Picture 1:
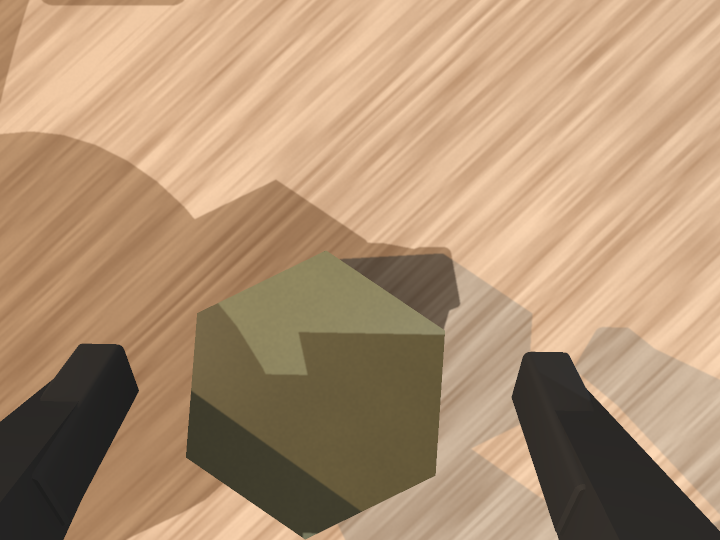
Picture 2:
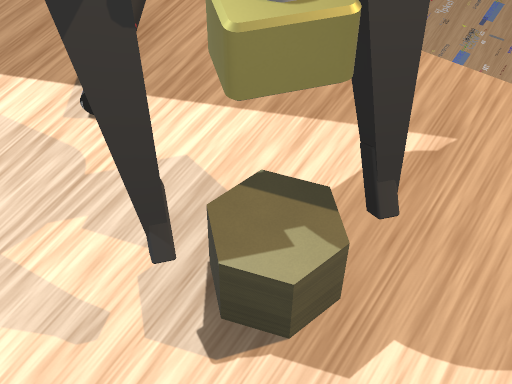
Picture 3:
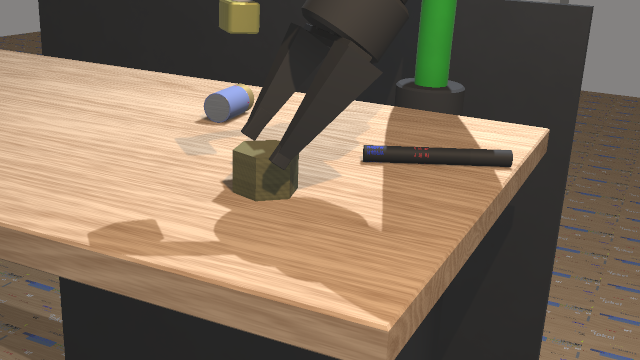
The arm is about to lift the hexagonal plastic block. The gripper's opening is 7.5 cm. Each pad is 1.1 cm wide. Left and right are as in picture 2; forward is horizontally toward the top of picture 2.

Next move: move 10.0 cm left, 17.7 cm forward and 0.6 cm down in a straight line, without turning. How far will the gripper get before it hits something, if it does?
All the way
